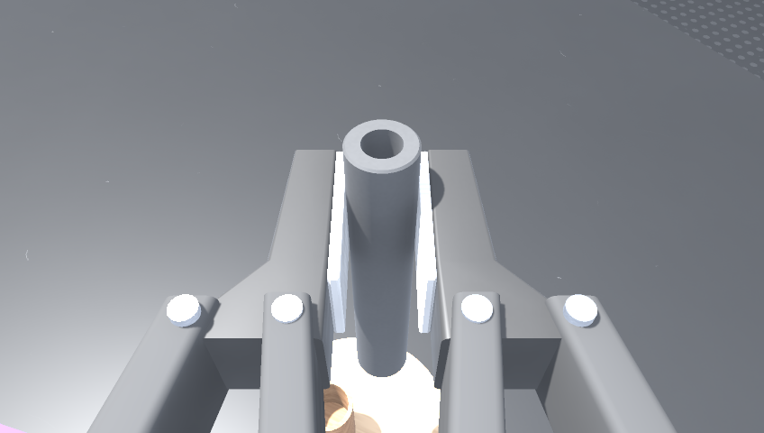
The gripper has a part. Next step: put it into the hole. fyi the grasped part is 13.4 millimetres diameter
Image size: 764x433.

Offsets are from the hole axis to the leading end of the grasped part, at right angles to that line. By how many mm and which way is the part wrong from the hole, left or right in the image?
17.2 mm right
